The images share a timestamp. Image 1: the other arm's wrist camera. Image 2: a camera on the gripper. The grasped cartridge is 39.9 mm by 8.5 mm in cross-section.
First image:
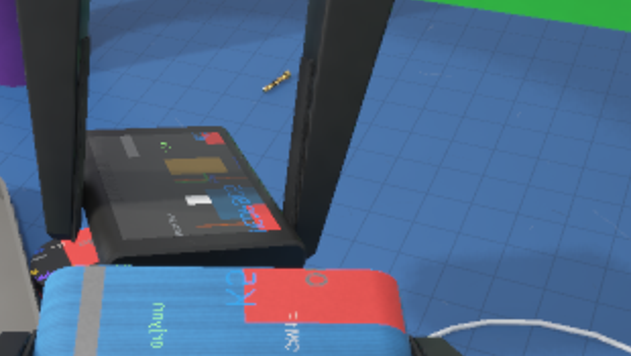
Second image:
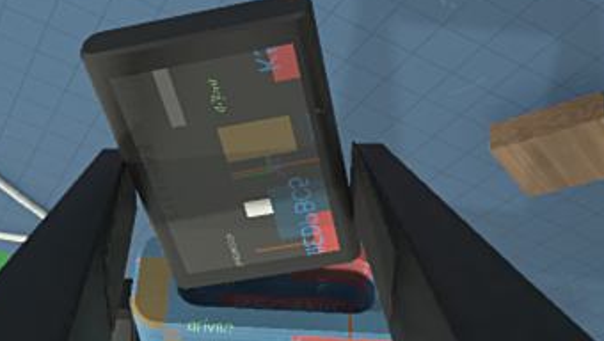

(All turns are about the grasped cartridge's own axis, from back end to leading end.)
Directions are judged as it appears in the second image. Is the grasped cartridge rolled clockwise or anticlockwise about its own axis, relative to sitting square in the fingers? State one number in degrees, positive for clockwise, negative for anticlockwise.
2
